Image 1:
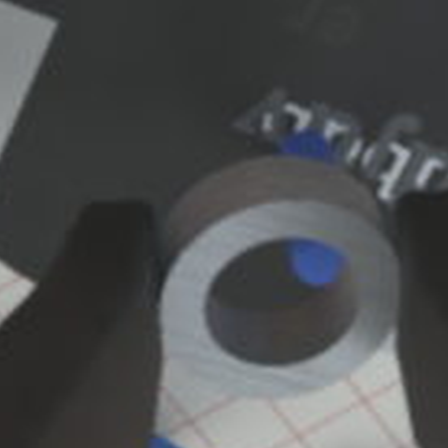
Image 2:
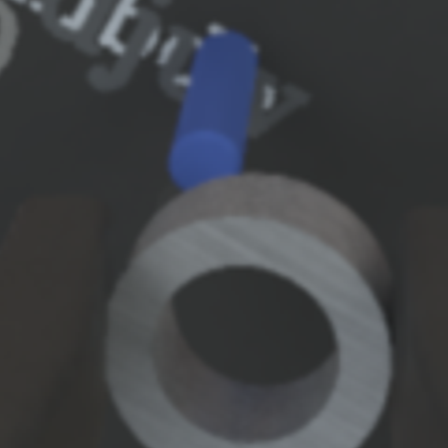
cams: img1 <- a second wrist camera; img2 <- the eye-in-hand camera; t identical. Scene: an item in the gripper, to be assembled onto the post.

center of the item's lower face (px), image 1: (271,252)
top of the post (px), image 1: (322,262)
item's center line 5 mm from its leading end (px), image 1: (278,282)
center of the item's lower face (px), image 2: (260,302)
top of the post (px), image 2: (204,167)
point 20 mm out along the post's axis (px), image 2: (180,286)
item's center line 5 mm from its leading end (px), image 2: (251,333)
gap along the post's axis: 8.9 mm
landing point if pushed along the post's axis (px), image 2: (265,249)
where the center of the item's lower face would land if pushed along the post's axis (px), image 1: (266,205)
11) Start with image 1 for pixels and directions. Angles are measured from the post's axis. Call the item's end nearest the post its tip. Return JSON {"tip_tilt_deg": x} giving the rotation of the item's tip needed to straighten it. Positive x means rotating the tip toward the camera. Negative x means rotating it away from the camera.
{"tip_tilt_deg": -3}
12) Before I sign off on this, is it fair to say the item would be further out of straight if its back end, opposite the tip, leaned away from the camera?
Yes
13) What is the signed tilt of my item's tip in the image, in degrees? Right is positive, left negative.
-5°
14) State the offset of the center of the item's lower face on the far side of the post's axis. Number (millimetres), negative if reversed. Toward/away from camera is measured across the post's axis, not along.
-8.3
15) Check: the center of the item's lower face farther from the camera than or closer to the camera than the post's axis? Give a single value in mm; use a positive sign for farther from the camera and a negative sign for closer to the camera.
-8.3
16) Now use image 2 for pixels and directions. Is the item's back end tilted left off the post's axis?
yes
